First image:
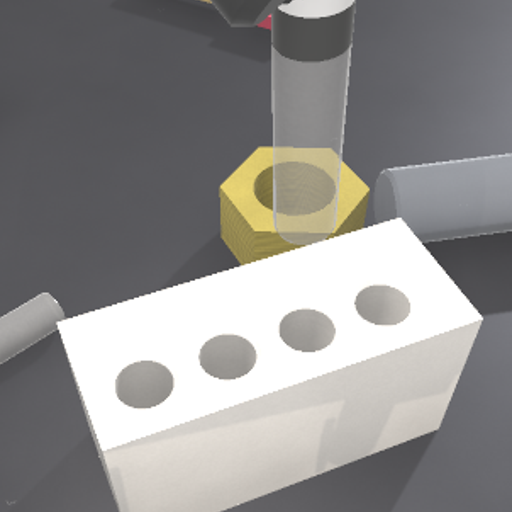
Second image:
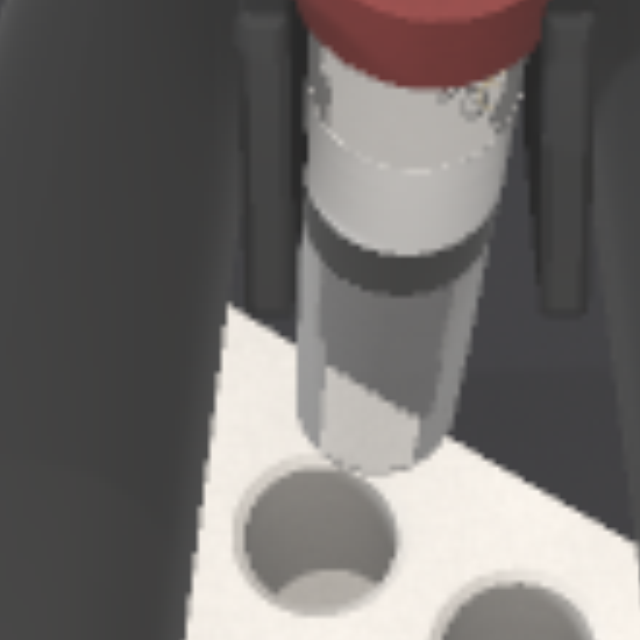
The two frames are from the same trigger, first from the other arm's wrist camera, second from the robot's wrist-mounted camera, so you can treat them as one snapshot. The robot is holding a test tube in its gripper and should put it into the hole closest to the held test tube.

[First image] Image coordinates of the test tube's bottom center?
(304, 225)
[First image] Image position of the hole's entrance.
(307, 327)
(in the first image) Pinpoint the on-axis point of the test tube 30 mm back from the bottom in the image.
(310, 64)
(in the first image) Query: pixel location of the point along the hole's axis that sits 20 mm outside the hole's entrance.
(314, 257)
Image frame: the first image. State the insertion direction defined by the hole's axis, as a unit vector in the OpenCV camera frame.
[0.02, 0.58, 0.81]
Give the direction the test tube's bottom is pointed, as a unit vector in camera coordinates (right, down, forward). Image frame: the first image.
[0.06, 0.55, 0.83]
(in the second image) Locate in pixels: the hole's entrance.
(320, 533)
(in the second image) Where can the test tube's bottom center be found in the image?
(374, 404)
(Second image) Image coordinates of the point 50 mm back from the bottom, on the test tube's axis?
(413, 80)
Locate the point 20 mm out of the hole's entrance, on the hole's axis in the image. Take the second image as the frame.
(311, 452)
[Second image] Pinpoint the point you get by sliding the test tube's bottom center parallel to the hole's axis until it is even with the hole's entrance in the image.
(380, 538)
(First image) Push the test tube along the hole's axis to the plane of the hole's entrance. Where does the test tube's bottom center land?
(294, 340)
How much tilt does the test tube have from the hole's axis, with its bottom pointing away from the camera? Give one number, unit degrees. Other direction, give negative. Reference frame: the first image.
+2
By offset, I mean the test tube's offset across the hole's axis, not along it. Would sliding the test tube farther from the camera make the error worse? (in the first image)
No
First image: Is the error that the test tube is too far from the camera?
No
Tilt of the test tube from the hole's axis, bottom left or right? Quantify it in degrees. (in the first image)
right, 2°
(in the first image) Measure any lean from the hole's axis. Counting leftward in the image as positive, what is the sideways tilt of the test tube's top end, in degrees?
2°
